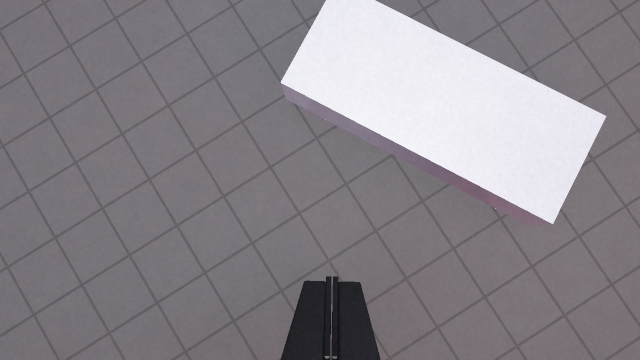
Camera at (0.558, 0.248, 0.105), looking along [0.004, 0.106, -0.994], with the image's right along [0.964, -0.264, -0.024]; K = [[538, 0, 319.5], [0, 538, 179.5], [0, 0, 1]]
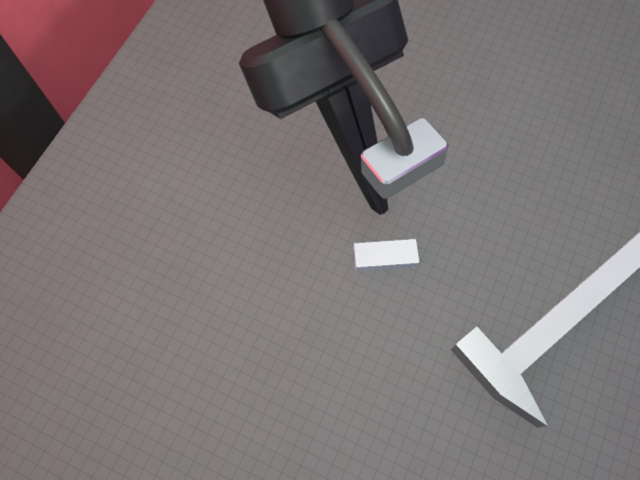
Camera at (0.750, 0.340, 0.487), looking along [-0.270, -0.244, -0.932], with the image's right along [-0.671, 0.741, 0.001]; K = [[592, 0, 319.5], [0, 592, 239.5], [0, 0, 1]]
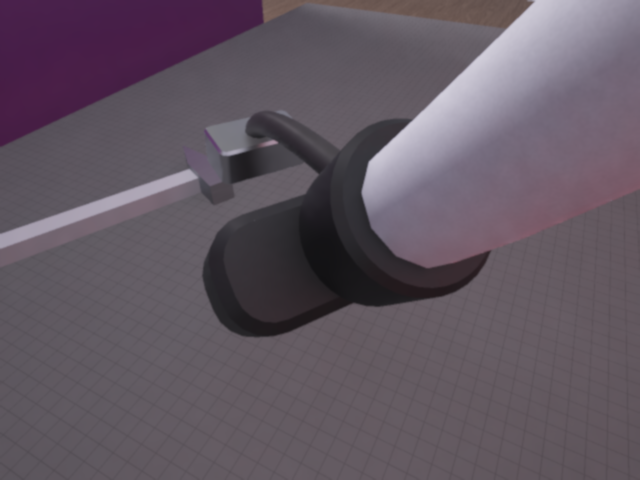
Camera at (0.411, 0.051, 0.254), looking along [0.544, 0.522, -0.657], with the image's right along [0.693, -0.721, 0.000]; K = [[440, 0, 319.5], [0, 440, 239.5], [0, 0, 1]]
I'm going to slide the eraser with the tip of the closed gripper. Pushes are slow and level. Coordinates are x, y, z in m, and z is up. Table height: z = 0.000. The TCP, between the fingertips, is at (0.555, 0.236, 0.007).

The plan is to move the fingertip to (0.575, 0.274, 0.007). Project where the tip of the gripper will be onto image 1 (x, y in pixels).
(383, 77)

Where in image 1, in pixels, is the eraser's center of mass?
(435, 107)

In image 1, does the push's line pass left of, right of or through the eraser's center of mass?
Left of it

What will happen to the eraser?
It slides, and turns clockwise by about 30° (seen from above).

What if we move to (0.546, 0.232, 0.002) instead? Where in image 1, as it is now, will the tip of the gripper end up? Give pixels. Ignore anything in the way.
(292, 336)
